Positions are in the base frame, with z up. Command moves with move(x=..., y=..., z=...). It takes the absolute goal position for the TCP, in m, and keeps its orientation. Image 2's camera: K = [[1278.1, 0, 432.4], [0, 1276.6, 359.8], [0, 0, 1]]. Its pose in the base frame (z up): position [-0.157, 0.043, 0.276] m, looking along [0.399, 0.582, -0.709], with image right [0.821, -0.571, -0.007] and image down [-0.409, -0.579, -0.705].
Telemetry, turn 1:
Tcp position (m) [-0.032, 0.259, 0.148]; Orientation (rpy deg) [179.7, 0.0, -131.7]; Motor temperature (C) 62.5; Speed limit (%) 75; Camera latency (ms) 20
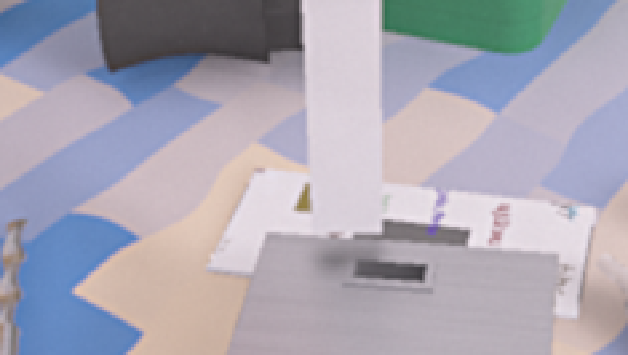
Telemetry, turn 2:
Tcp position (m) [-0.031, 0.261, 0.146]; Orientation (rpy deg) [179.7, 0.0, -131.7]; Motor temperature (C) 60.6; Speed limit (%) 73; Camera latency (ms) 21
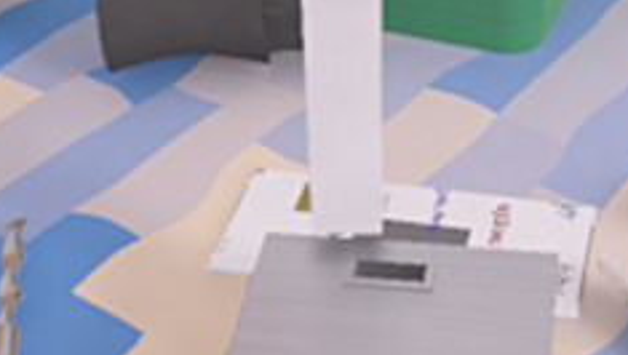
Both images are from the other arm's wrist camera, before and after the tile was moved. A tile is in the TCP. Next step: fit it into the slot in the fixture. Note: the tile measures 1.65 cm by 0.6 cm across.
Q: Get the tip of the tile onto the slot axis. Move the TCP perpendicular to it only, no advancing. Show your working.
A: Now at [-0.031, 0.261, 0.146]
Move by [0.001, -0.017, 0.000]
x: -0.031 + 0.001 = -0.030
y: 0.261 - 0.017 = 0.244
z: 0.146 + 0.000 = 0.146
=> move(x=-0.030, y=0.244, z=0.146)
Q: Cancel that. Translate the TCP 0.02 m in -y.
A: move(x=-0.031, y=0.241, z=0.146)
